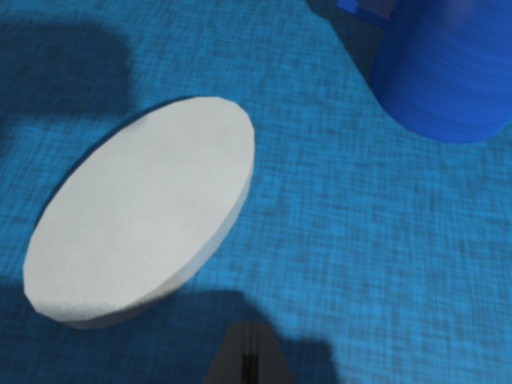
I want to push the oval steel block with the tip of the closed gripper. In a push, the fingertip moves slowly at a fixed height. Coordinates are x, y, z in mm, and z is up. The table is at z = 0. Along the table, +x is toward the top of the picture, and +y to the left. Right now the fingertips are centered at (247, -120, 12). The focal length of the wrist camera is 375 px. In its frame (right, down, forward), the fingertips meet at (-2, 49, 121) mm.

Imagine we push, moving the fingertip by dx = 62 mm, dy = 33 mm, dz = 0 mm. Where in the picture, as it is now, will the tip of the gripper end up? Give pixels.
(167, 176)

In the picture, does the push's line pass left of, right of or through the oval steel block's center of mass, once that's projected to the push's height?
Right of it

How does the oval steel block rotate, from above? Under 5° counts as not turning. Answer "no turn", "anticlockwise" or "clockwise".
anticlockwise
